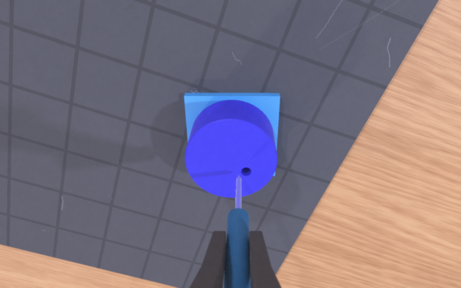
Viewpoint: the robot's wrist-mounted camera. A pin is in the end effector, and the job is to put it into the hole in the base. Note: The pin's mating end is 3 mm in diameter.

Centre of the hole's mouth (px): (246, 171)
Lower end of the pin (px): (238, 175)
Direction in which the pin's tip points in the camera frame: [0.03, -0.50, 0.87]
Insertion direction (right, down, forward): [0.03, -0.50, 0.87]
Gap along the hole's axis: 4 mm
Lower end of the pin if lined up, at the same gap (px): (246, 175)
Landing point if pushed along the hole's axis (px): (239, 171)
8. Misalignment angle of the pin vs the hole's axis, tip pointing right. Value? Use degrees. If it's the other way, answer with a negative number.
0
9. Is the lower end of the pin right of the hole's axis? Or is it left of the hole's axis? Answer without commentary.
Left
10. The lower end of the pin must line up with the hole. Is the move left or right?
Right
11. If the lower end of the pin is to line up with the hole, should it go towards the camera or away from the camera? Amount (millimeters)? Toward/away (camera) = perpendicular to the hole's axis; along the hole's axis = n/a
0 mm
